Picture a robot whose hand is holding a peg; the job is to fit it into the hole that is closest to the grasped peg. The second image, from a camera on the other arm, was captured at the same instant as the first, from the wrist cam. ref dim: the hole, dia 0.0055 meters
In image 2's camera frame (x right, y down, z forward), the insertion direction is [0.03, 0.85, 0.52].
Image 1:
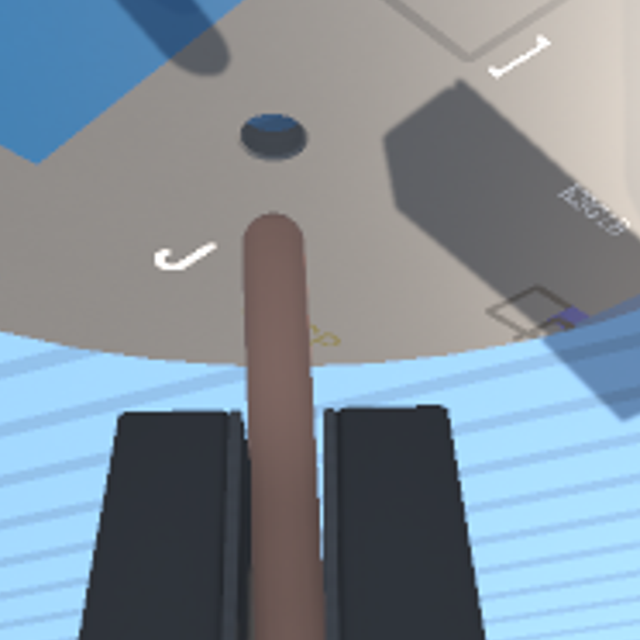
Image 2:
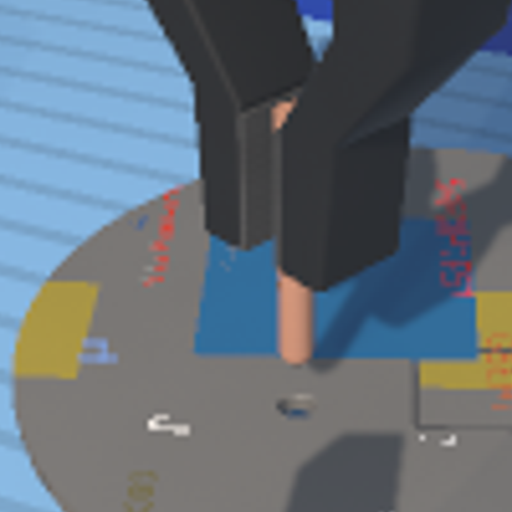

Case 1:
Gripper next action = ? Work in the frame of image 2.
Tilt the peg's back end 4° to the far side, pivoting on its tip. Then push it straight in.
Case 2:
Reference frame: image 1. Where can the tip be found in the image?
(272, 218)
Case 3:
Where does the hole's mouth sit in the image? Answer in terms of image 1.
(272, 138)
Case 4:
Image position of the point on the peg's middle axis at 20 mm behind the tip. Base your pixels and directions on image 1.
(282, 445)
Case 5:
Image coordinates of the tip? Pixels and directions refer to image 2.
(296, 361)
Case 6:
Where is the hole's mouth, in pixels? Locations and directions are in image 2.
(297, 405)
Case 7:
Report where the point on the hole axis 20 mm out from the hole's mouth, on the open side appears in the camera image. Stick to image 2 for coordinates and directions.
(297, 293)
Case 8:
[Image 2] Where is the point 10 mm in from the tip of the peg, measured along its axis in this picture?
(296, 306)
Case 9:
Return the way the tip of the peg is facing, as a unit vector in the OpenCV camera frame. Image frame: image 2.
[0.04, 0.82, 0.57]
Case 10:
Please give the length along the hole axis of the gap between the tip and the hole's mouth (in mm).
8.2
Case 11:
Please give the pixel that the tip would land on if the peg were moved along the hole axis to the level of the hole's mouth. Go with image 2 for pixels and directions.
(296, 405)
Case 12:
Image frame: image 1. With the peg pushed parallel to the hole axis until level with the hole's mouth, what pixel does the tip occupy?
(272, 139)
